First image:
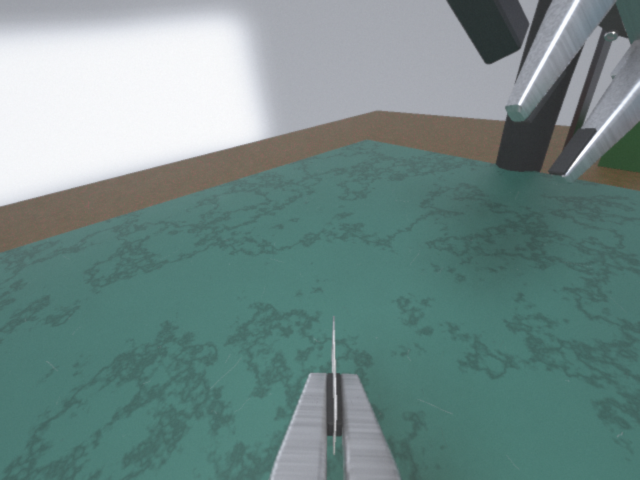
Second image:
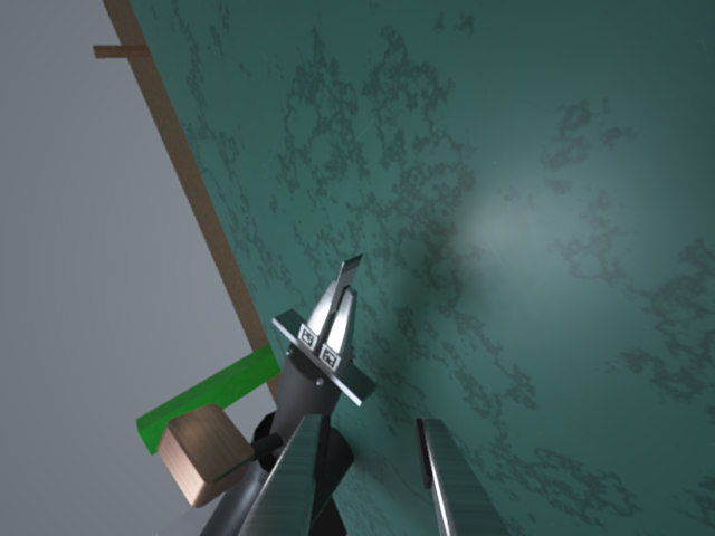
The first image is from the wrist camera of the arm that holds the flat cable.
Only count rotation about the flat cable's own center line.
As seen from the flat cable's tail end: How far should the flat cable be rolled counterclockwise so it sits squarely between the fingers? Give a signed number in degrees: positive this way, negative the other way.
0.0
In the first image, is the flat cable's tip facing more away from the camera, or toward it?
away
